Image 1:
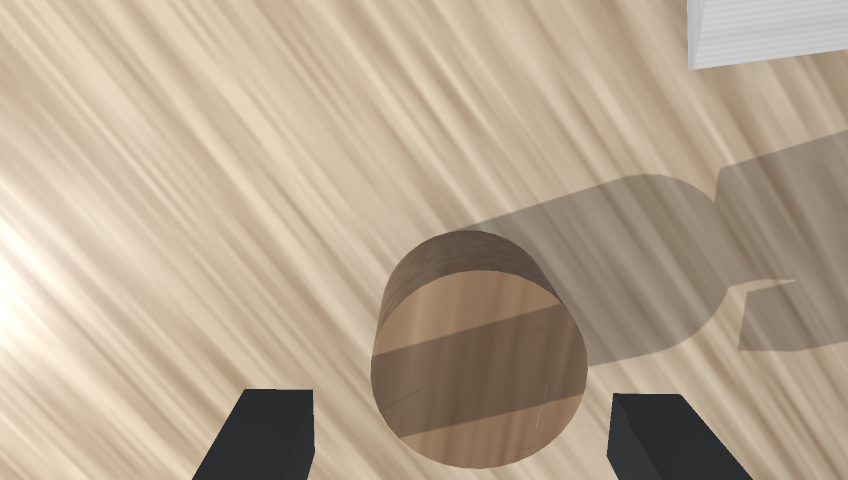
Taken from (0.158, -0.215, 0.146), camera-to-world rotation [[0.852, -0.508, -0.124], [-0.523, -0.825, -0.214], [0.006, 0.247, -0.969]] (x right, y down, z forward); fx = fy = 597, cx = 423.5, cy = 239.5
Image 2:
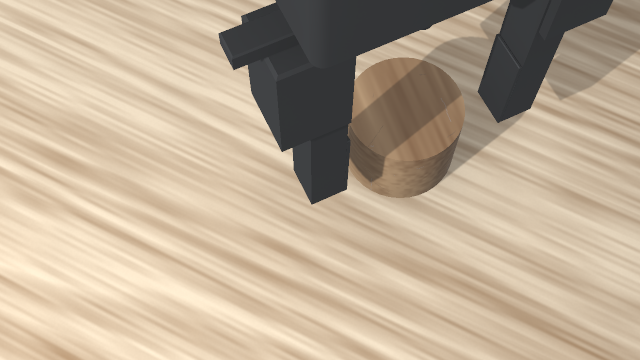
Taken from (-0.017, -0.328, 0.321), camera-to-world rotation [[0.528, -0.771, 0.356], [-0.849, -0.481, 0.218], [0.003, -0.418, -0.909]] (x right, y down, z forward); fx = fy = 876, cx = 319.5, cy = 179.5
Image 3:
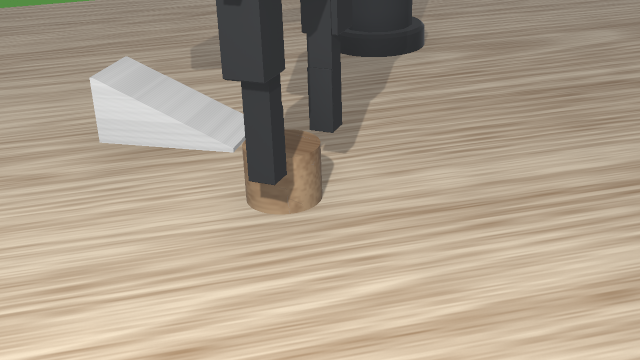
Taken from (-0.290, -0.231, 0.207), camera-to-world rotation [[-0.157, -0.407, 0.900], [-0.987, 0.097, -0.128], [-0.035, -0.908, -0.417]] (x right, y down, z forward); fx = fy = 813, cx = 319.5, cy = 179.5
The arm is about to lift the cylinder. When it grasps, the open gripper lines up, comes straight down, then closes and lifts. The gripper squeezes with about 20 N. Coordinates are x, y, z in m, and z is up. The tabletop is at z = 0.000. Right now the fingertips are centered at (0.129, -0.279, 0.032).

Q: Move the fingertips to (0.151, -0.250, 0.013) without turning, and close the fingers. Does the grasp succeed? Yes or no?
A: No

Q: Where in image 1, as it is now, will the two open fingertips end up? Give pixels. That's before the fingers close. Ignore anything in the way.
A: (336, 237) and (611, 241)

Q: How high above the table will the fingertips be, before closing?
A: 0.013 m
